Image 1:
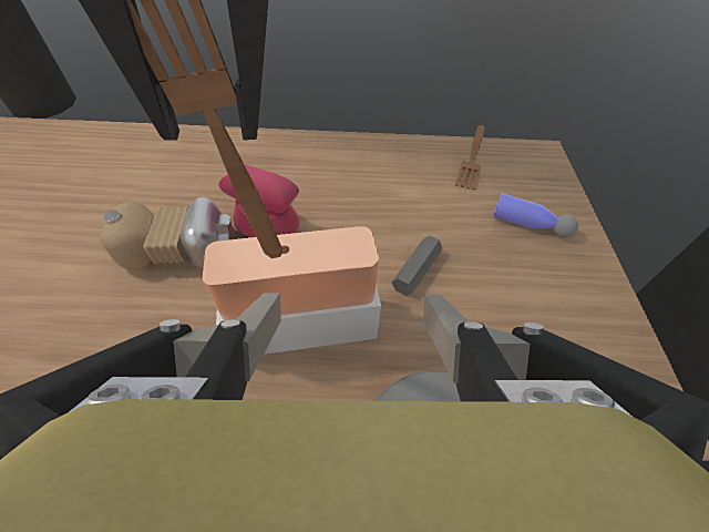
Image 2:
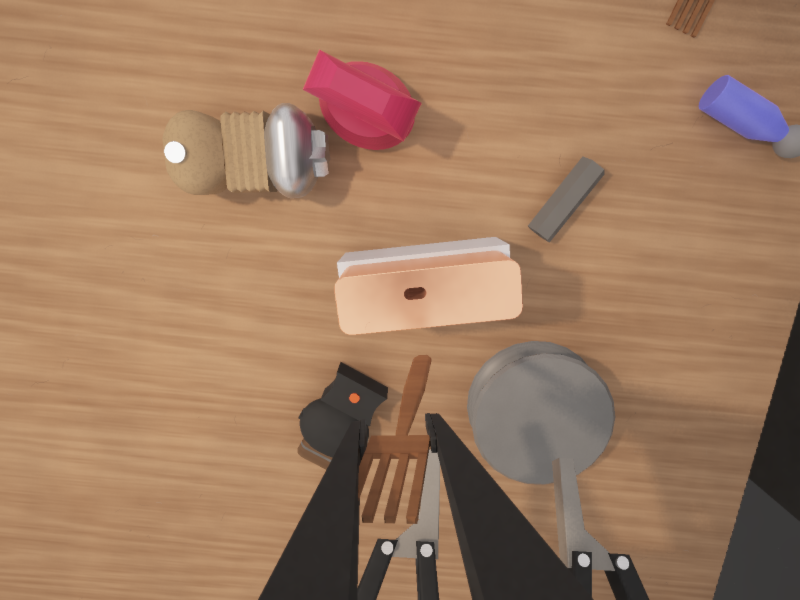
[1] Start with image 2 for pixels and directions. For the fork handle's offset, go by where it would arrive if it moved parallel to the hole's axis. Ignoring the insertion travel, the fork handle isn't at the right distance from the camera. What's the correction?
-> Bring it closer to the camera.

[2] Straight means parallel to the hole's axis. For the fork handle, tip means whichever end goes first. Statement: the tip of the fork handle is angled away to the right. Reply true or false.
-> true

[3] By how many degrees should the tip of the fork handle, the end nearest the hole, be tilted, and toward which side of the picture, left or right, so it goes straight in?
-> 8° to the left

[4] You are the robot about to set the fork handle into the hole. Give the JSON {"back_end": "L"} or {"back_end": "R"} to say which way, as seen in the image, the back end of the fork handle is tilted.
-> {"back_end": "L"}
